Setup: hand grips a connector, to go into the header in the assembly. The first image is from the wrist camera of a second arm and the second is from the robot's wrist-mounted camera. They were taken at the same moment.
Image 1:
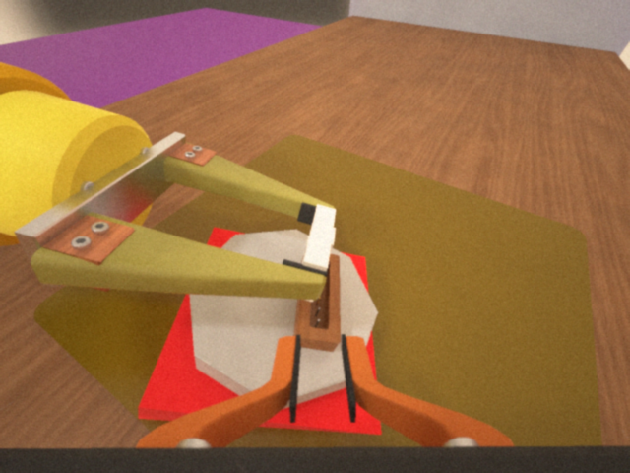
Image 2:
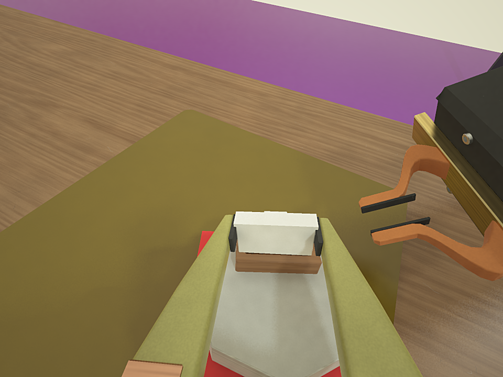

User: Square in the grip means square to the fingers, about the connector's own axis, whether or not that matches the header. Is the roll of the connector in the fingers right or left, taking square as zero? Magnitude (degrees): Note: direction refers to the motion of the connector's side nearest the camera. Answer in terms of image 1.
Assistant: 0 deg
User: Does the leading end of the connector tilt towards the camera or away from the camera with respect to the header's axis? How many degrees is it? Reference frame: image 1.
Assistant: towards, 7 deg
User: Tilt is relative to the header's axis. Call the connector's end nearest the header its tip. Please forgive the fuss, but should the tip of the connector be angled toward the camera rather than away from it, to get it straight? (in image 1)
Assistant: No
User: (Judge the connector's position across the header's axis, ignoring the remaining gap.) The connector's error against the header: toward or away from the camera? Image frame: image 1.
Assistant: Away
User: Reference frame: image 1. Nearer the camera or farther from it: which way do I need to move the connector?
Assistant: Nearer the camera.
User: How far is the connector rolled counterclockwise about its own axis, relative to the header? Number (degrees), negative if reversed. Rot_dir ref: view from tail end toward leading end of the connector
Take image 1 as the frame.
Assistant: -7
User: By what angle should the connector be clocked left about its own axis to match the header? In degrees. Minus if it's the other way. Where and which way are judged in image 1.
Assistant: -7
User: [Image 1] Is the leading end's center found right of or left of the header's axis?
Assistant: left
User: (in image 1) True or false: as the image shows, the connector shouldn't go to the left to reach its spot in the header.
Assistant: True
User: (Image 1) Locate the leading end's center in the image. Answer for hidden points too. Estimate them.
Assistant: (310, 267)
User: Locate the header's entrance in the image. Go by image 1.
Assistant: (320, 290)
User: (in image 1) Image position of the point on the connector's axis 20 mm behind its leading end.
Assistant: (320, 235)
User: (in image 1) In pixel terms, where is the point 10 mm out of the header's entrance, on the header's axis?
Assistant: (326, 279)
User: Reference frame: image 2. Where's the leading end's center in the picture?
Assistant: (274, 247)
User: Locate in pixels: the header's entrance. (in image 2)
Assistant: (277, 249)
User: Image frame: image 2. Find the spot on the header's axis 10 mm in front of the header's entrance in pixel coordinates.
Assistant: (280, 237)
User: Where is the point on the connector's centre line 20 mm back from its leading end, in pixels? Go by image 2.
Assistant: (275, 221)
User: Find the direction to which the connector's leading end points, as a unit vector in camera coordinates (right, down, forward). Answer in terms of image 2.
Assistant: [0.04, 0.80, 0.60]
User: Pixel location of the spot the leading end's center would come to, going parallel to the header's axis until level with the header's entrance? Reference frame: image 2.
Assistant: (272, 260)
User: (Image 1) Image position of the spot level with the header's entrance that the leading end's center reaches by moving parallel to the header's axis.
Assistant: (305, 280)
